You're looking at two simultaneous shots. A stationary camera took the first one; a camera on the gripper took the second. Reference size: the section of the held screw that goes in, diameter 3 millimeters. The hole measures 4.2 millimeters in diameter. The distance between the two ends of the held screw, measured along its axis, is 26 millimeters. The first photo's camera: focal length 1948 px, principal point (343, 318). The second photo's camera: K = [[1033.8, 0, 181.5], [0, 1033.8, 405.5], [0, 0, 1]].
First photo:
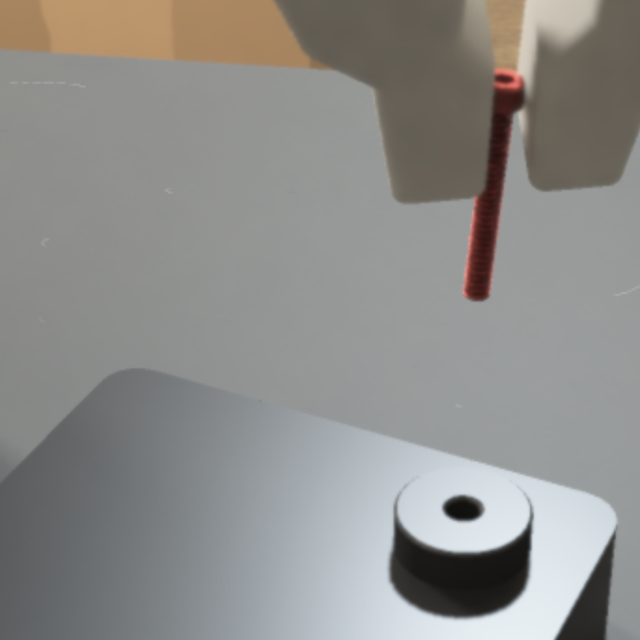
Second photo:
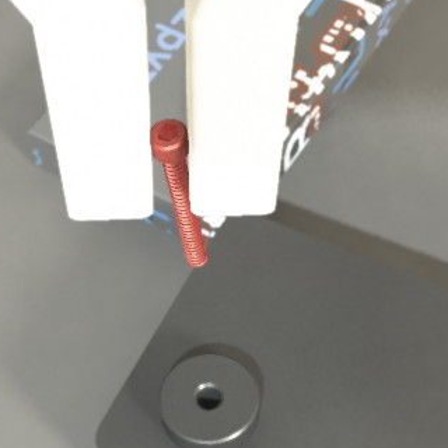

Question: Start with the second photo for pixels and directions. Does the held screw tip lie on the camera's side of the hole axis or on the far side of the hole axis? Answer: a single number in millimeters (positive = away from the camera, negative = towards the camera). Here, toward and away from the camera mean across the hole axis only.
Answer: 4.6
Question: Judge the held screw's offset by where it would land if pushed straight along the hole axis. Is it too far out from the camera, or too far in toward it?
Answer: Too far out from the camera, 4.6 mm.
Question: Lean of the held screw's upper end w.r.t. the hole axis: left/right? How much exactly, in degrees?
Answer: left, 4 degrees
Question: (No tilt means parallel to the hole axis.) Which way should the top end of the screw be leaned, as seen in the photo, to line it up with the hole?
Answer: Right
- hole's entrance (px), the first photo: (463, 508)
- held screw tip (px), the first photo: (476, 294)
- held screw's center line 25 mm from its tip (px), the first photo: (502, 89)
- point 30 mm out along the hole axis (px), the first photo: (471, 301)
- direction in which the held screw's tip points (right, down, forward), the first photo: [-0.07, 0.83, 0.55]
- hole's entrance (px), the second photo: (208, 396)
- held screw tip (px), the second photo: (197, 258)
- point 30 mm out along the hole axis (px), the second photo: (198, 301)
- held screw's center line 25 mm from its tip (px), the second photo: (168, 139)
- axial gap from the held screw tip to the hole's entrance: 33.8 mm
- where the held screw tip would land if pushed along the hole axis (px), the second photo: (208, 372)
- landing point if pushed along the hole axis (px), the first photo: (466, 533)
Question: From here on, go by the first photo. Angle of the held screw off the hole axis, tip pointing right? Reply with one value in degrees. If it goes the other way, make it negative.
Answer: -4
